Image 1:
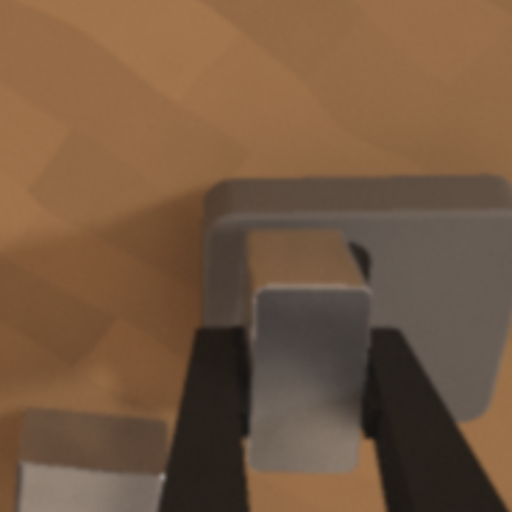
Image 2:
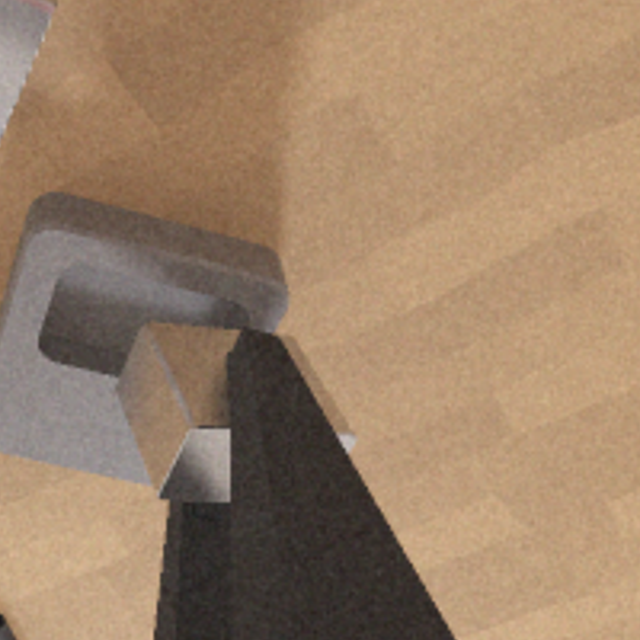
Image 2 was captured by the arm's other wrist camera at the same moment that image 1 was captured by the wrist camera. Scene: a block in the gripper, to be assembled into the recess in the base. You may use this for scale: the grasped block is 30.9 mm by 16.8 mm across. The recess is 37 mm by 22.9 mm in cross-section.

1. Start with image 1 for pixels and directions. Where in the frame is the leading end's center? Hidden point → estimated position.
[289, 315]
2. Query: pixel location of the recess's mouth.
[300, 325]
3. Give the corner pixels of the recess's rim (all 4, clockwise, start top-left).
[240, 243], [374, 241], [353, 398], [234, 399]
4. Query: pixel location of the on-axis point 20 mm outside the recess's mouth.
[311, 399]
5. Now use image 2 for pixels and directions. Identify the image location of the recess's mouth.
[142, 333]
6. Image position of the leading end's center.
[205, 364]
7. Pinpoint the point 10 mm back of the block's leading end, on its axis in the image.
[224, 402]
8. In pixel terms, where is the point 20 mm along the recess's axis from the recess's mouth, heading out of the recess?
[146, 401]
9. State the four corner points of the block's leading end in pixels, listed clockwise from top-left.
[142, 320], [298, 335], [261, 403], [111, 394]
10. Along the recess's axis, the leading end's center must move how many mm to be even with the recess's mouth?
10.1 mm
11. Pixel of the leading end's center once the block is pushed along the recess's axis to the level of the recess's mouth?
[201, 331]
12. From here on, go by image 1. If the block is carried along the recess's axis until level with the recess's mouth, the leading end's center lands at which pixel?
[284, 280]
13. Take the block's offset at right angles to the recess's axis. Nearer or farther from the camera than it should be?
nearer
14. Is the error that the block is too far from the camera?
No
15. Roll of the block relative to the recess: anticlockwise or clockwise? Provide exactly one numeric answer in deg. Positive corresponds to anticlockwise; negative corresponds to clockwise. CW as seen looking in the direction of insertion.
-1
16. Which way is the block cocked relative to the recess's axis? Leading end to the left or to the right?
left
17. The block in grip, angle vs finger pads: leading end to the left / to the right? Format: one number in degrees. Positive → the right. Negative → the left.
0
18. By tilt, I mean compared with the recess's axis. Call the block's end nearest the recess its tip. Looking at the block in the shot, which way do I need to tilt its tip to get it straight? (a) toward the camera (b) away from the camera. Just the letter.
a
